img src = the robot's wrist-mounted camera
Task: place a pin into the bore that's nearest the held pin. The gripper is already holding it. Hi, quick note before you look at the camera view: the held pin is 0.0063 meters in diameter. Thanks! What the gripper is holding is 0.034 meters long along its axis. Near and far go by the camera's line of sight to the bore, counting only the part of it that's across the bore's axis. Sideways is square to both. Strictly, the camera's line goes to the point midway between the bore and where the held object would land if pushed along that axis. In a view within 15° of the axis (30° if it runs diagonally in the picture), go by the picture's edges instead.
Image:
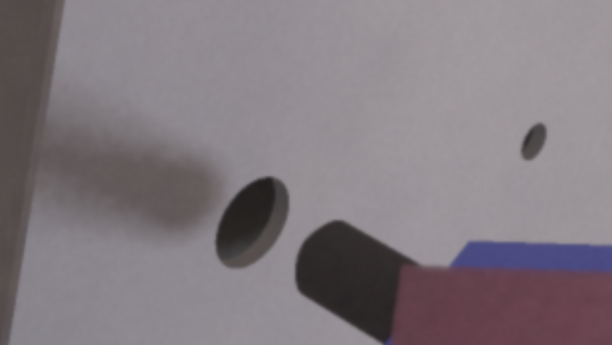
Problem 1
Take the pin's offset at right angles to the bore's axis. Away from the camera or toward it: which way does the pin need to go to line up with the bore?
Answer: toward

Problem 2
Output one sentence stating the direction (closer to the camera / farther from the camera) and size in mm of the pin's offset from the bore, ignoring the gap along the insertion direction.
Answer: The pin is 1.1 mm farther from the camera.
